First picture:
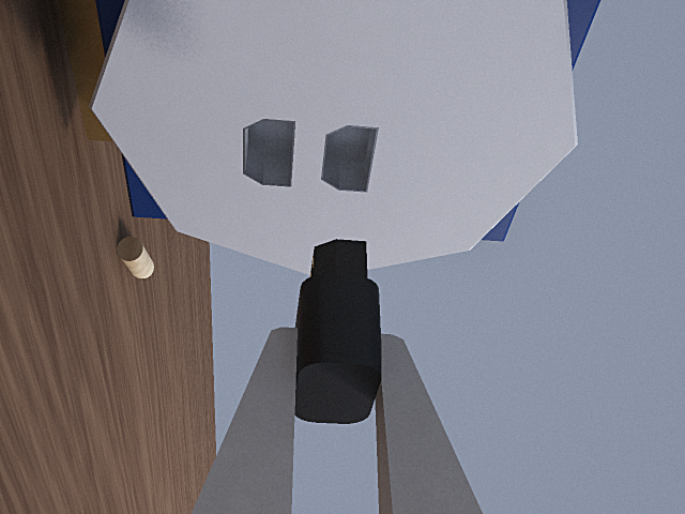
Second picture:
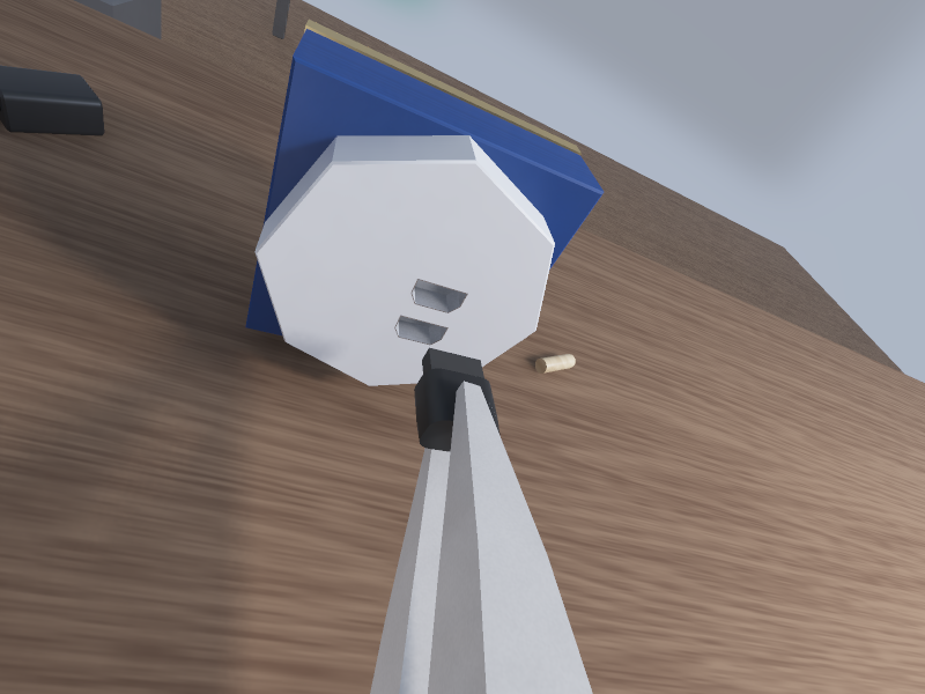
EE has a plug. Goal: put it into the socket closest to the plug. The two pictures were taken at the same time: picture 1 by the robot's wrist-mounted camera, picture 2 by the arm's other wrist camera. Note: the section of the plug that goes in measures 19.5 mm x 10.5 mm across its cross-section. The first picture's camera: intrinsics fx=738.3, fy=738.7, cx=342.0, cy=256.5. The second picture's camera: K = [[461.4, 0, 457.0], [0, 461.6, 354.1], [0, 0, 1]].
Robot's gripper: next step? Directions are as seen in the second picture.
Move the plug 2 mm left and 4 mm toward the camera. Then guide it straight in.
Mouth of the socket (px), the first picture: (348, 159)
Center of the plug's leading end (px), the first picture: (335, 267)
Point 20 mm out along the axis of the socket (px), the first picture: (348, 220)
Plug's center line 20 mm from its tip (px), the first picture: (335, 346)
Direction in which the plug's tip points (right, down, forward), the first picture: [-0.01, -0.78, 0.63]
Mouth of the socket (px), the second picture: (437, 297)
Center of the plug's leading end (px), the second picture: (448, 363)
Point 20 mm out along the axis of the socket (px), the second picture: (441, 333)
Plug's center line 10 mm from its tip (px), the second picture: (452, 385)
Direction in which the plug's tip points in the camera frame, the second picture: [-0.12, -0.72, 0.68]
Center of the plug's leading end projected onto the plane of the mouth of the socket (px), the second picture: (442, 304)
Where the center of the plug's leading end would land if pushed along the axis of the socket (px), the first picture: (336, 168)
